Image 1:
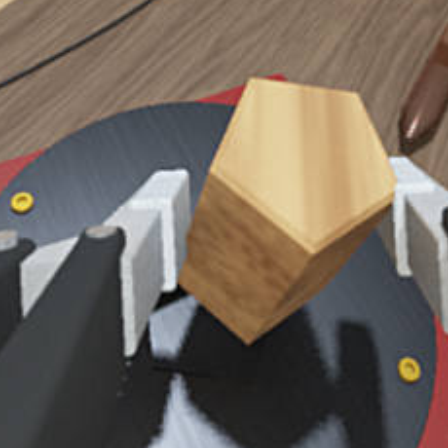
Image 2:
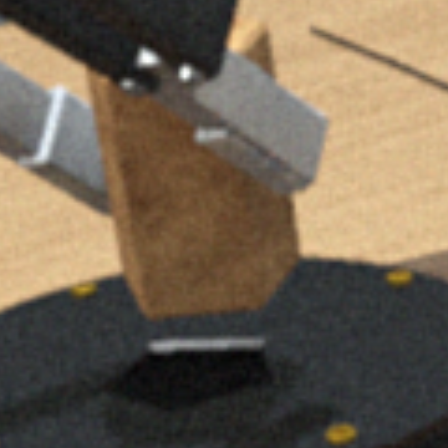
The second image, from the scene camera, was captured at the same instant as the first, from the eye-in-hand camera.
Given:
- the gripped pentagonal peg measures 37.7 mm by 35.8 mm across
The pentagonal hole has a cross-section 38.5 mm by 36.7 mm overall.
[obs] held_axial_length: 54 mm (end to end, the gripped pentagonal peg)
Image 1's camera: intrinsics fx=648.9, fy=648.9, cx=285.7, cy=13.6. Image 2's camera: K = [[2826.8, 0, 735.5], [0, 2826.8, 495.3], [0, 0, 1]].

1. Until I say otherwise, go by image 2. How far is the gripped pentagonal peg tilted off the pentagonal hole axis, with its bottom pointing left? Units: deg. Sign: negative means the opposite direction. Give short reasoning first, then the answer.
Bottom at (210, 281)
30 mm back along its center line: (189, 149)
If it were straight, that would be at (192, 144)
The difference has a component of 3.9 px left
At about 4.99 px/mm, that's 3.9 / 4.99 = 0.8 mm
Its tail end leans asin(0.8 / 30) = 2° that way, so its bottom points right
Final answer: -2
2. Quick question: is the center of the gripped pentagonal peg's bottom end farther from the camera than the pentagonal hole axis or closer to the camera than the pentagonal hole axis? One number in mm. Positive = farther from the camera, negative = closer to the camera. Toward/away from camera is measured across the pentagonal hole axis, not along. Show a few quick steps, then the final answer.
Image 2: bottom at (210, 281), pentagonal hole at (191, 371)
Image 1: bottom at (248, 260), pentagonal hole at (212, 306)
Let g be the gap along the axis, d the offset away from image 2's camera, and s the offset to the right in image 2
s ≈ 6.5 mm
In image 2 it looks 18.1 mm out along the axis: 0.93 g + 0.37 d = 18.1
In image 1 it looks 5.4 mm across the axis (right is positive): -0.85 d + 0.53 s = 5.4
Solving: g = 20.4 mm, d = -2.3 mm
Final answer: -2.3
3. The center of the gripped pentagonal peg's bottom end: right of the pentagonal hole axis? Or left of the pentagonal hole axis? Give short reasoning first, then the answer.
Bottom at (210, 281), pentagonal hole at (191, 371)
Gap along the axis ≈ 20.4 mm
Pushed straight in, it lands at (223, 371)
Its miss has a component of 31.3 px right
Scale that way ≈ 4.8 px/mm
Offset = 31.3 / 4.8 = 6.5 mm
Final answer: Right
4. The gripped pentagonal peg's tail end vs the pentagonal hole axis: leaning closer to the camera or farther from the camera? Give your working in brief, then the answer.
If it were straight, the gripped pentagonal peg would be seen about 70° from end-on
It's seen about 64° from end-on
Its tail end leans 70 - 64 = 6° closer to the camera, so its bottom points farther from the camera
Final answer: Closer
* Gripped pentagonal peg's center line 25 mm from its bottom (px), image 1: (273, 216)
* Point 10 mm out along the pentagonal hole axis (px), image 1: (217, 289)
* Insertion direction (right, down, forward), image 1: [-0.20, 0.73, 0.65]
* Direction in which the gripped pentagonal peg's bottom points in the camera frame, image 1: [-0.26, 0.66, 0.71]
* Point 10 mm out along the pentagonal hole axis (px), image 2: (185, 328)
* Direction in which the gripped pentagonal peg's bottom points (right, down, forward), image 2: [0.05, 0.85, 0.52]
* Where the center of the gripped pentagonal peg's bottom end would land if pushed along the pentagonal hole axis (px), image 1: (236, 297)
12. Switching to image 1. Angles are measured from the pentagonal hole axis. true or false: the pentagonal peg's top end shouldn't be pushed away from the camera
false
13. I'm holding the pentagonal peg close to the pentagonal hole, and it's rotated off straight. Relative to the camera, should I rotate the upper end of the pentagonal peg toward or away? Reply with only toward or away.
away
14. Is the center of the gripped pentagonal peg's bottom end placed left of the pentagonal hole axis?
No
